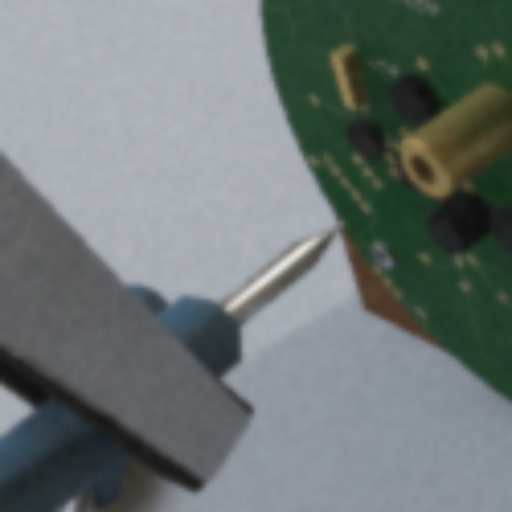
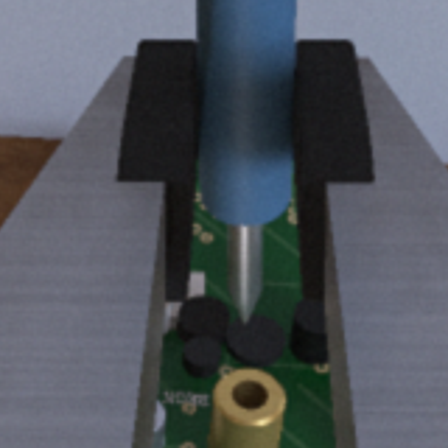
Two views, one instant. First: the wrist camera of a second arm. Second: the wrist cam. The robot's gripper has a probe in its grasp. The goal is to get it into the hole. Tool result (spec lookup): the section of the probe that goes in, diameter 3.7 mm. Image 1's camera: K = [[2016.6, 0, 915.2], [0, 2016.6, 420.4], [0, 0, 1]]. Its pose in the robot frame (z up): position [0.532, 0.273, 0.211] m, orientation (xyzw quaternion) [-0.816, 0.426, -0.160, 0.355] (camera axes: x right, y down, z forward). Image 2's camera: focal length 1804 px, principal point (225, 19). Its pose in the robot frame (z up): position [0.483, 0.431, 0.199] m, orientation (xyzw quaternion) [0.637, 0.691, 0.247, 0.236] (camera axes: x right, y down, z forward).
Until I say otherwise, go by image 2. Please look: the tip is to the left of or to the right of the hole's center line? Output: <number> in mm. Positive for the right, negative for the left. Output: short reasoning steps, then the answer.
Tip at (245, 321), hole at (249, 394)
Gap along the axis ≈ 15.5 mm
Pushed straight in, it lands at (234, 406)
Its miss has a component of 14.1 px to the left
Scale that way ≈ 8.37 px/mm
Offset = 14.1 / 8.37 = 1.7 mm
Final answer: -1.7
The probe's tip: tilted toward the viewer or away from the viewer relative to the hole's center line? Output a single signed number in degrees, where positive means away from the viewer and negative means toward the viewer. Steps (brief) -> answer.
Tip at (245, 321)
30 mm back along its center line: (245, 129)
If it were straight, that would be at (269, 129)
The difference has a component of 2.2 px toward the viewer
At about 6.67 px/mm, that's 2.2 / 6.67 = 0.3 mm
Its tail end leans asin(0.3 / 30) = 1° that way, so its tip points away from the viewer
Final answer: 1
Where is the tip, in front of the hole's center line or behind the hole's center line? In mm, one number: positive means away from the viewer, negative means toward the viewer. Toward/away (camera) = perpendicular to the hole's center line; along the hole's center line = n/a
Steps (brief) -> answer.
Image 2: tip at (245, 321), hole at (249, 394)
Image 1: tip at (336, 229), hole at (423, 170)
Let g be the gap along the axis, d the offset away from image 2's camera, and s the offset to the right in image 2
s ≈ -1.7 mm
In image 2 it looks 8.0 mm out along the axis: 0.62 g + 0.78 d = 8.0
In image 1 it looks 12.4 mm out along the axis: 0.88 g + 0.35 d + 0.33 s = 12.4
Solving: g = 15.6 mm, d = -2.1 mm
Final answer: -2.1
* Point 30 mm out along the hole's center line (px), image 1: (236, 302)
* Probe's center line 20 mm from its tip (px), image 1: (214, 326)
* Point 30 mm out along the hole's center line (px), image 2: (273, 221)
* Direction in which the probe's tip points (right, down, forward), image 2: [0.00, 0.77, 0.64]
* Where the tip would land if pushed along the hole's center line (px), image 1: (430, 162)
